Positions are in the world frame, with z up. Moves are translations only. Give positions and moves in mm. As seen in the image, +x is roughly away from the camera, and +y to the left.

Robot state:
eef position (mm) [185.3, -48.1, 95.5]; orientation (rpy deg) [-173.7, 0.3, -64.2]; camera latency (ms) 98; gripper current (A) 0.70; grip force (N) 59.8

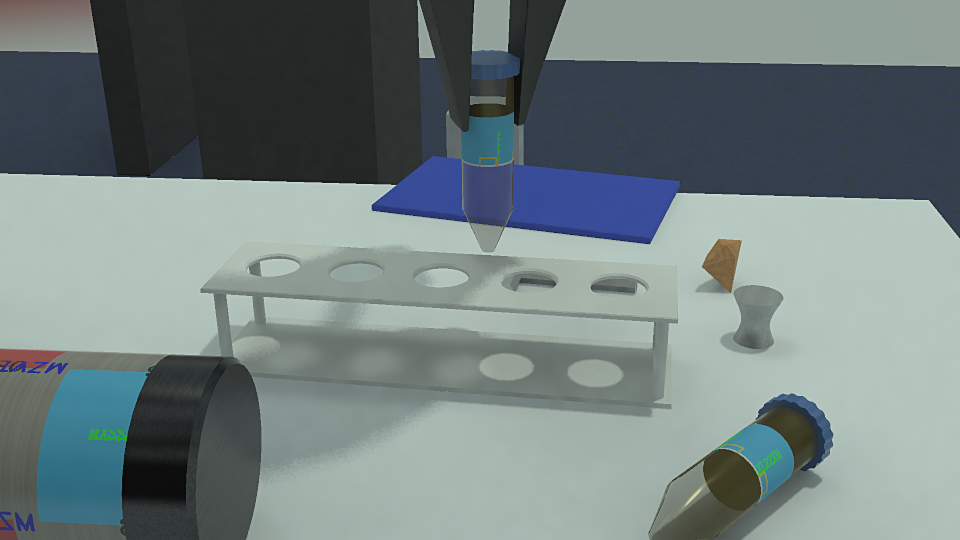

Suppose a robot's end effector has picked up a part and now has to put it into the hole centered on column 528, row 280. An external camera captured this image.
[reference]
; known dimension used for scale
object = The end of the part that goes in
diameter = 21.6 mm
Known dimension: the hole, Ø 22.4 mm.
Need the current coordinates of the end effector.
[185.3, -48.1, 95.5]
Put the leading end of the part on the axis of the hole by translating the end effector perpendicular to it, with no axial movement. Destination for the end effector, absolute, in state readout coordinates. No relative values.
[155.7, -66.7, 95.5]
